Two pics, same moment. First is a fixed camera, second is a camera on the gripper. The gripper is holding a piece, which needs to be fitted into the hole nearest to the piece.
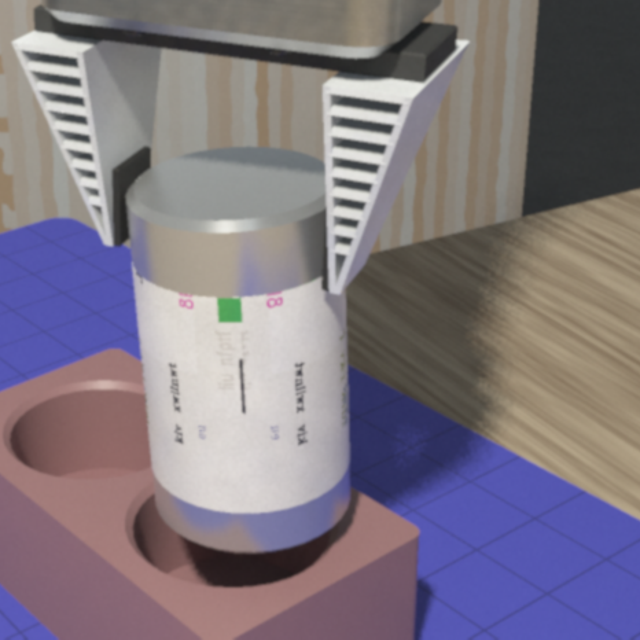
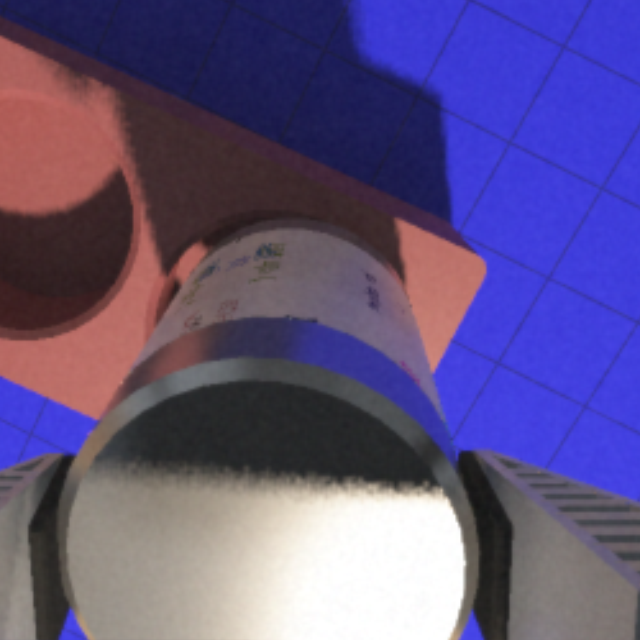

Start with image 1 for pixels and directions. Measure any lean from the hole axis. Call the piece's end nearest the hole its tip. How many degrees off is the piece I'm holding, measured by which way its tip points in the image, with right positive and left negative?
2°
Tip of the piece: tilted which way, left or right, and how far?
2° to the right
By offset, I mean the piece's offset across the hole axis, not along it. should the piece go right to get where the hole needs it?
no
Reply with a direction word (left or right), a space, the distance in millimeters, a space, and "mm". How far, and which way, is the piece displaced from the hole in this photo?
right 5.8 mm
